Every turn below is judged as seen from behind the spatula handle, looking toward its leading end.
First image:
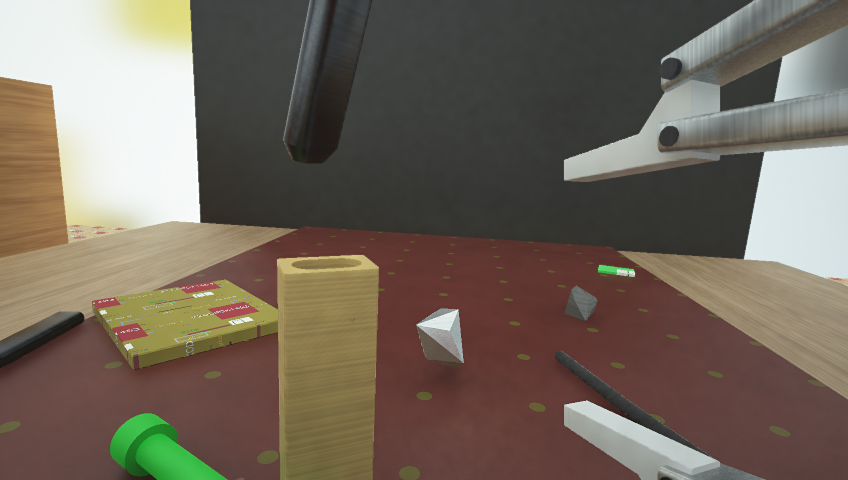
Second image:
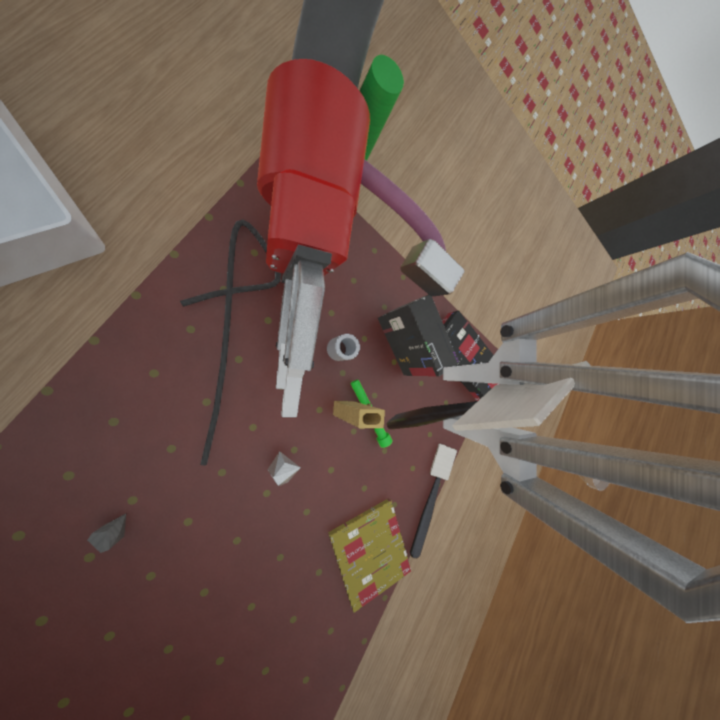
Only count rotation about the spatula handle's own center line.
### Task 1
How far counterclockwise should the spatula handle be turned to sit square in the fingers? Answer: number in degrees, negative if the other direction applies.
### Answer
-33
